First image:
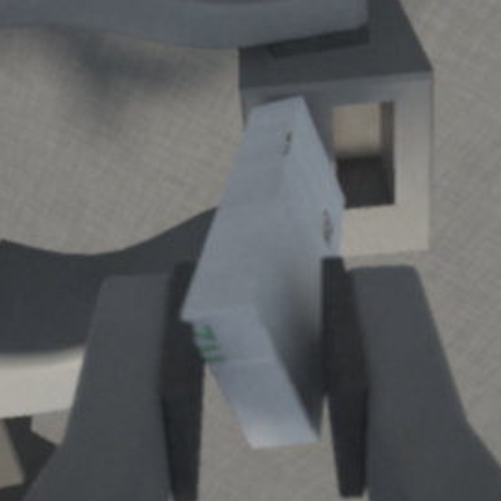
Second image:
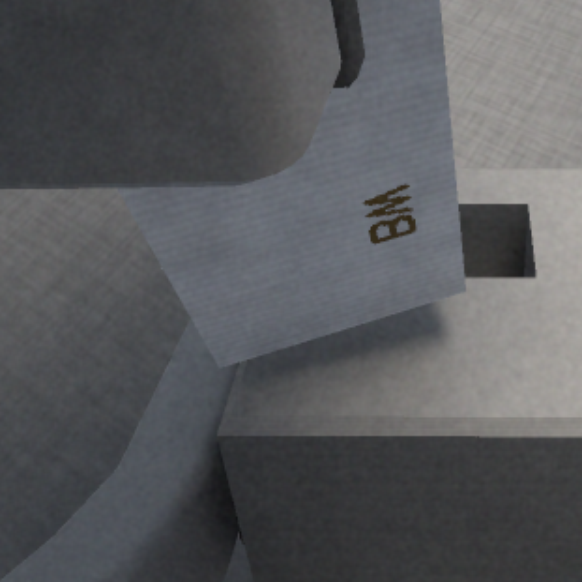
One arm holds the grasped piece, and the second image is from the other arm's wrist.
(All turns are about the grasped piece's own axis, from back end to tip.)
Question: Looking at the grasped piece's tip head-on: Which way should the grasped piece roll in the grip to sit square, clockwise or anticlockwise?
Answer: anticlockwise
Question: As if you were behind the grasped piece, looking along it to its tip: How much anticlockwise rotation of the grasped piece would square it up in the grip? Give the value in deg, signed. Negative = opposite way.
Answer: -20
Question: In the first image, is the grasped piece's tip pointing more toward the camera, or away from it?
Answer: away
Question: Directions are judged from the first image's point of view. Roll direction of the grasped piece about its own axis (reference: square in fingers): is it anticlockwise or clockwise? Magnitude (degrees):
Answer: anticlockwise, 20 degrees
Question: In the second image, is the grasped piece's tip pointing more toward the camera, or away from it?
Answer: away
